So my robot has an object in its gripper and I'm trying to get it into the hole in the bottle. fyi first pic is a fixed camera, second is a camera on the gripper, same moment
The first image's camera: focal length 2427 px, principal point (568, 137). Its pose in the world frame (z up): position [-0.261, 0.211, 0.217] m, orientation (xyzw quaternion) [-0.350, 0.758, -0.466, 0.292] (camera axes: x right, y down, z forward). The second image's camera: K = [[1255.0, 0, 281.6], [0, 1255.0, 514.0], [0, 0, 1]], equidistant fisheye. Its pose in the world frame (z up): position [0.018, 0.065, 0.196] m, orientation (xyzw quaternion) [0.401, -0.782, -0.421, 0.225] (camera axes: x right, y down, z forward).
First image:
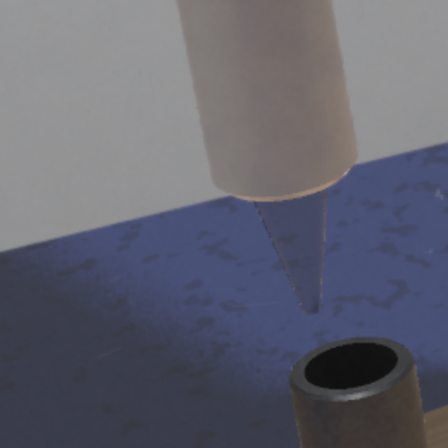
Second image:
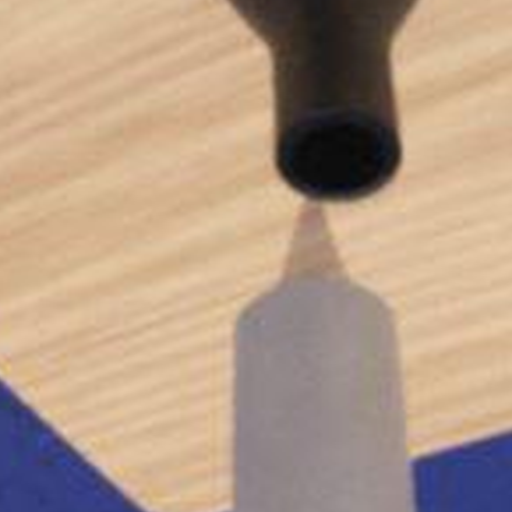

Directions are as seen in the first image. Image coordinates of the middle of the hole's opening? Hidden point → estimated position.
(350, 365)

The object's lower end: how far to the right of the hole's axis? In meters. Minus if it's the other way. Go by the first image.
-0.0030

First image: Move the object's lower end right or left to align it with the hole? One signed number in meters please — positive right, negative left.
0.0030

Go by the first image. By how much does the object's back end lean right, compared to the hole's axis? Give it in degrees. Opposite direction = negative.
0

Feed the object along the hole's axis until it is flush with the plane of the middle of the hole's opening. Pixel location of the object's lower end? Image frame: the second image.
(309, 159)

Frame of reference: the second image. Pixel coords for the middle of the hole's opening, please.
(338, 159)

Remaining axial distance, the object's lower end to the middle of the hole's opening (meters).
0.0069 m

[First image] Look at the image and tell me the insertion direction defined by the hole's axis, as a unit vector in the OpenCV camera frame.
[0.12, 0.91, 0.40]

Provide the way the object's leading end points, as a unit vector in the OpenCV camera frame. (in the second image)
[-0.01, -0.85, 0.53]

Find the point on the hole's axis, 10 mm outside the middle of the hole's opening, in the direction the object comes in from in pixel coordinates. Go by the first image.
(336, 281)

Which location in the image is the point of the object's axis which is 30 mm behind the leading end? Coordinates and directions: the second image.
(320, 449)

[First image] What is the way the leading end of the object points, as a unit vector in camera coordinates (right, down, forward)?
[0.12, 0.90, 0.41]

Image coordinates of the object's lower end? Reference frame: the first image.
(312, 310)

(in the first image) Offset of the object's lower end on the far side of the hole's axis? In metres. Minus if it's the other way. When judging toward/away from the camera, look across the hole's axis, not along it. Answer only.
0.0005

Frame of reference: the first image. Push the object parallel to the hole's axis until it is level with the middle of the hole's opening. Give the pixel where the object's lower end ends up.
(322, 368)

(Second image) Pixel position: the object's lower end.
(311, 203)

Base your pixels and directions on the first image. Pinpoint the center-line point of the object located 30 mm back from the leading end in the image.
(263, 47)

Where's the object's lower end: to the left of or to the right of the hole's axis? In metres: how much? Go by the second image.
left, 0.0030 m
